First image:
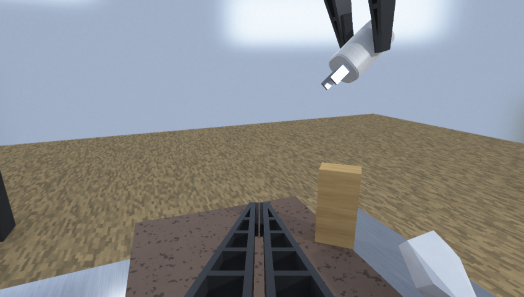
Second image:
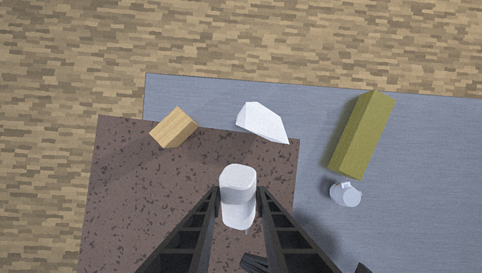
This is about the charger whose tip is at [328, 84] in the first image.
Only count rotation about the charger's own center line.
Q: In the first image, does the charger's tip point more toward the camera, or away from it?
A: toward
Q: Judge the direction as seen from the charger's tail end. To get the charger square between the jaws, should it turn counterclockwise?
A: yes
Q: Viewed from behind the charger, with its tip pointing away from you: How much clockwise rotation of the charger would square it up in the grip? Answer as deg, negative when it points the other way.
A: -20
